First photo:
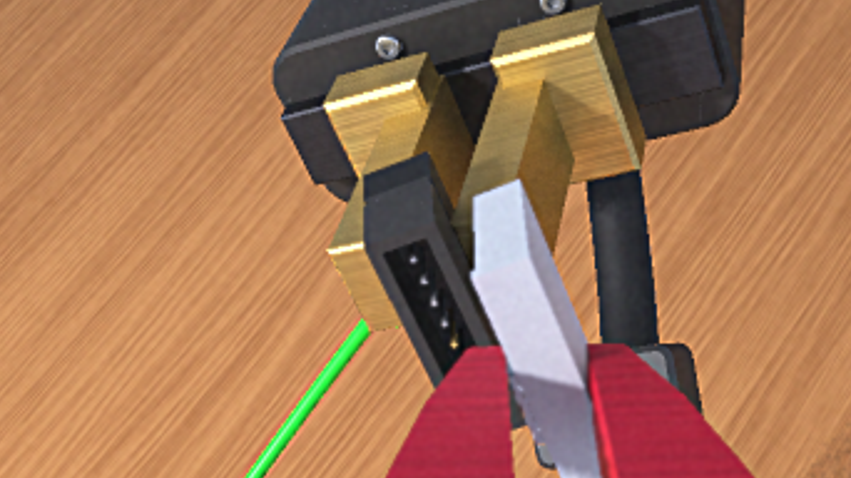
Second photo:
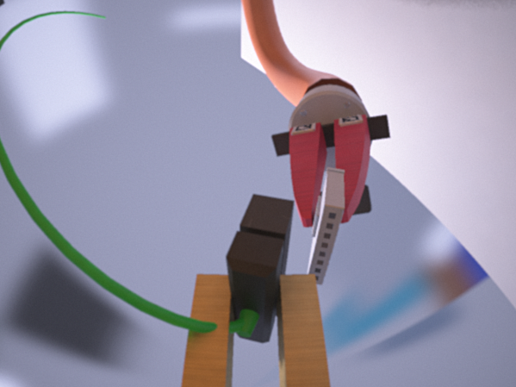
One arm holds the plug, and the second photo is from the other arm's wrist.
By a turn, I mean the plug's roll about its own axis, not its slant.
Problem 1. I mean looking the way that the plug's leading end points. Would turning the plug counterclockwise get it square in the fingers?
No

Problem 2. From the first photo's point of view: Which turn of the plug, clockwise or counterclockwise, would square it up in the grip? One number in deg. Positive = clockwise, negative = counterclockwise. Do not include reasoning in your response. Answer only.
21
